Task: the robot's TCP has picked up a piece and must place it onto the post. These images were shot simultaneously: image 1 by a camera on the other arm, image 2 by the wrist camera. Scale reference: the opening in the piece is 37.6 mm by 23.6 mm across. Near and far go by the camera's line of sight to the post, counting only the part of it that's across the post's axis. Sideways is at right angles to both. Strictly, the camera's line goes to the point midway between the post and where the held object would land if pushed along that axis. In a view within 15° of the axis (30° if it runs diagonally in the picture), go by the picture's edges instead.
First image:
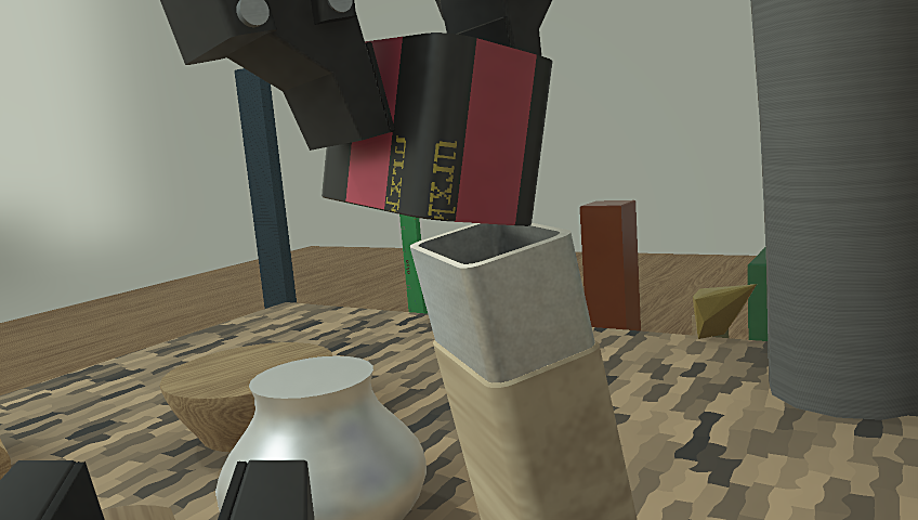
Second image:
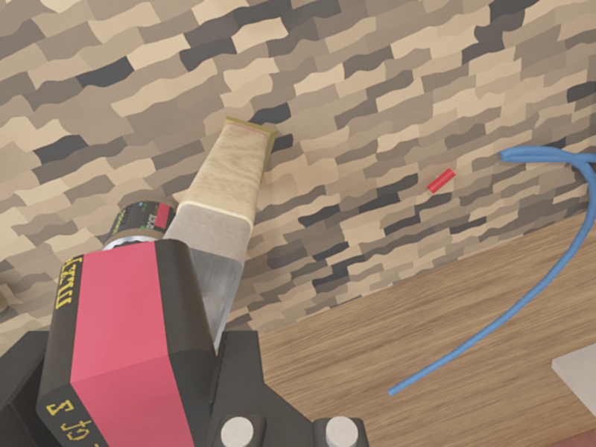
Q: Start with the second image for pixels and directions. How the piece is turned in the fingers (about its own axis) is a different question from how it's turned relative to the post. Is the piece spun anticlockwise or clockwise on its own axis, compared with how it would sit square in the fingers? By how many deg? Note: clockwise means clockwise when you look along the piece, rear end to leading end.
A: clockwise, 1 degree
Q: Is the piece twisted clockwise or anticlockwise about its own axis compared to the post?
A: anticlockwise
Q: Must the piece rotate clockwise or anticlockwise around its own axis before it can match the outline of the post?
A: clockwise
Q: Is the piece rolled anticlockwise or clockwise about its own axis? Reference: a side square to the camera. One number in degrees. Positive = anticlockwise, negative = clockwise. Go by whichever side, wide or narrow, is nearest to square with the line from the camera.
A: 9
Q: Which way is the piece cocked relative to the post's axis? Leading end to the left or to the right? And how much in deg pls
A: left, 22 degrees
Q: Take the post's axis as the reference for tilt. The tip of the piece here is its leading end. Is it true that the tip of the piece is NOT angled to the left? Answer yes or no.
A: no
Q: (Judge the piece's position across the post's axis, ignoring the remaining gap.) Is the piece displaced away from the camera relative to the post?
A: No
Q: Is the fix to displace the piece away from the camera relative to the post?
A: Yes
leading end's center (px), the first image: (421, 210)
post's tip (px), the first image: (483, 239)
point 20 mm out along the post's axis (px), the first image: (460, 143)
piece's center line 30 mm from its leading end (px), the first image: (438, 59)
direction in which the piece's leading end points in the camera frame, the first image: [-0.12, 0.99, 0.11]
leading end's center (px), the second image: (143, 308)
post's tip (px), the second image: (189, 302)
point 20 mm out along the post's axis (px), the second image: (170, 360)
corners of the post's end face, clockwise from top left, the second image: (158, 239), (246, 262), (215, 354), (140, 338)
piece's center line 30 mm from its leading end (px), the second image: (151, 423)
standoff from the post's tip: 8.9 mm
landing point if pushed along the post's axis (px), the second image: (154, 286)
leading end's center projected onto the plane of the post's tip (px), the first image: (432, 252)
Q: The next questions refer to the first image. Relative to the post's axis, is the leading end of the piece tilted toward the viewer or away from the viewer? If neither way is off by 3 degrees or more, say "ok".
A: toward
